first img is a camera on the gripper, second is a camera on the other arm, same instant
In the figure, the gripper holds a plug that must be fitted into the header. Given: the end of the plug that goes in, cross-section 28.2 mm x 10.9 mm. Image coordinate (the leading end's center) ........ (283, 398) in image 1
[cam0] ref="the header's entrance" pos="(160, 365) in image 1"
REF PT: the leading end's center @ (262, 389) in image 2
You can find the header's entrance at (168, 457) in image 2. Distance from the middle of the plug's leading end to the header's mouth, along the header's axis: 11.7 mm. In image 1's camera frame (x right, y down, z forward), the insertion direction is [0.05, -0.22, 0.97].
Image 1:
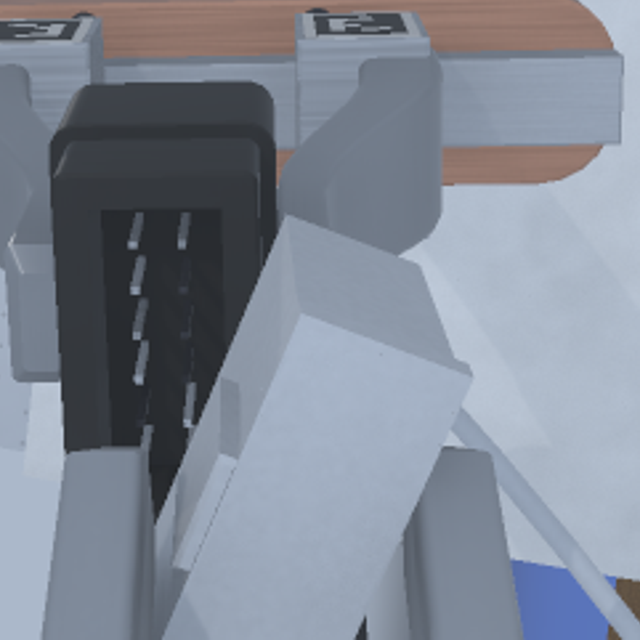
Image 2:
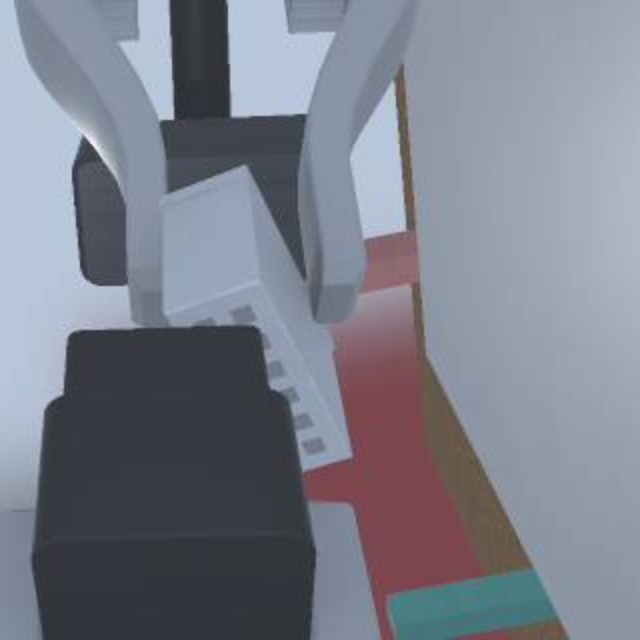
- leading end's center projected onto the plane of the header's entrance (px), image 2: (274, 473)
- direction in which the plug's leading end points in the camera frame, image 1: [0.02, -0.19, 0.98]
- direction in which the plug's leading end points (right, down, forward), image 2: [-0.04, 0.54, -0.84]
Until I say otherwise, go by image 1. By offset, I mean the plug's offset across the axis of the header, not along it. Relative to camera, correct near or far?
Far
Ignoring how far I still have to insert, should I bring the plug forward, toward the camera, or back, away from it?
I should bring it back.
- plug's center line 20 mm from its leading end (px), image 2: (249, 277)
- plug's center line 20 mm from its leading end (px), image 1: (296, 540)
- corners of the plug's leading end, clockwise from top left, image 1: (286, 212), (419, 263), (281, 574), (153, 528)
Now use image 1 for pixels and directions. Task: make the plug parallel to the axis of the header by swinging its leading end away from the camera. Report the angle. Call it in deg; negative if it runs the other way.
-1.5
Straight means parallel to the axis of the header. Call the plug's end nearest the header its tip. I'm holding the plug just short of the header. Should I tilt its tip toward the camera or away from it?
Toward the camera.
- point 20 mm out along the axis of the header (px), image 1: (141, 490)
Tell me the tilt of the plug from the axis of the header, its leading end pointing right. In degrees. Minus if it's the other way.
-1.4
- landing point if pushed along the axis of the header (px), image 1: (281, 333)
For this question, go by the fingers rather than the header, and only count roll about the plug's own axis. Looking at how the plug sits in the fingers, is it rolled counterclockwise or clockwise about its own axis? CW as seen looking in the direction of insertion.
clockwise
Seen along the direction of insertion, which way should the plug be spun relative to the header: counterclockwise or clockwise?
It should be spun counterclockwise.
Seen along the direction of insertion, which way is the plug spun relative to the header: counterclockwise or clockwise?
It's spun clockwise.
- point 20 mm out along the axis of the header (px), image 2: (163, 322)
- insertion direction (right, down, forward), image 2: [-0.01, 0.56, -0.83]
